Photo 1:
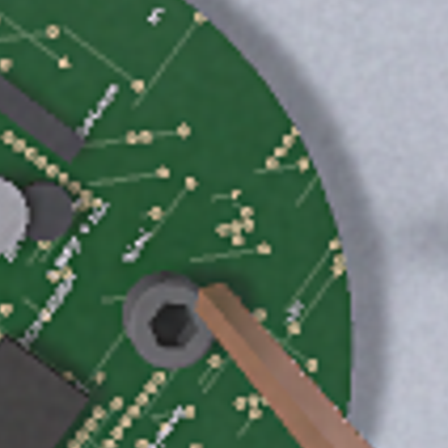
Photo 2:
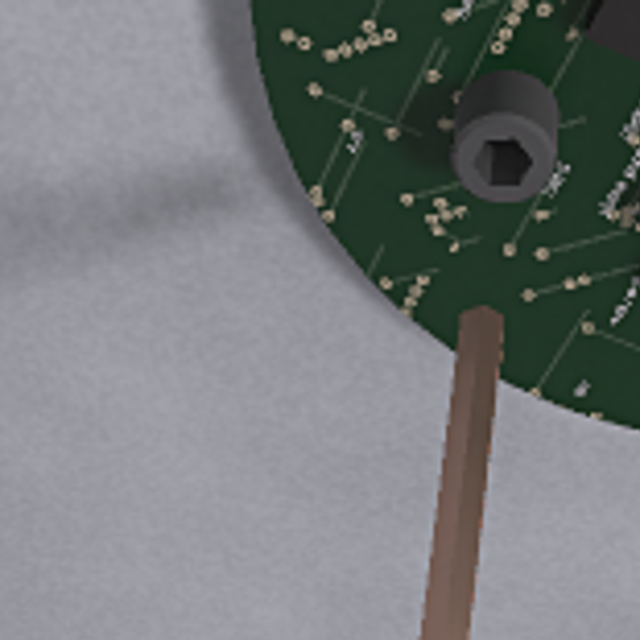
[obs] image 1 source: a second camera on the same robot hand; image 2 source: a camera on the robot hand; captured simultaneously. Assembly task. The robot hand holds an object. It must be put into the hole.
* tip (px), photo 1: (215, 303)
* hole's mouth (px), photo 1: (173, 326)
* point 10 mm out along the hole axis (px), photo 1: (193, 352)
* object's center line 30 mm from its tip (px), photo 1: (302, 406)
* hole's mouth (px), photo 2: (502, 162)
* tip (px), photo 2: (482, 322)
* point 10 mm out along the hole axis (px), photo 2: (492, 259)
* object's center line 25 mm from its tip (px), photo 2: (450, 591)
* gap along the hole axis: 11.3 mm
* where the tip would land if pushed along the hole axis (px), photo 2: (493, 214)
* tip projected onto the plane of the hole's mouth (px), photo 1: (191, 276)
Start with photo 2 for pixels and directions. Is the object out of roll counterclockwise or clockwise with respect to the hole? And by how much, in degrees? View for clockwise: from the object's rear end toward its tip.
counterclockwise, 23 deg
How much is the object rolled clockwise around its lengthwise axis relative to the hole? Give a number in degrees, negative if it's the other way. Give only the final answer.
-23
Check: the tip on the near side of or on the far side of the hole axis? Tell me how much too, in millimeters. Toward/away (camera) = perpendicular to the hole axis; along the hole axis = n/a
far side, 4.3 mm
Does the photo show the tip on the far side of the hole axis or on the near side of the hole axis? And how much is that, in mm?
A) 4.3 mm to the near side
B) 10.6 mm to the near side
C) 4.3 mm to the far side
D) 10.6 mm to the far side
C
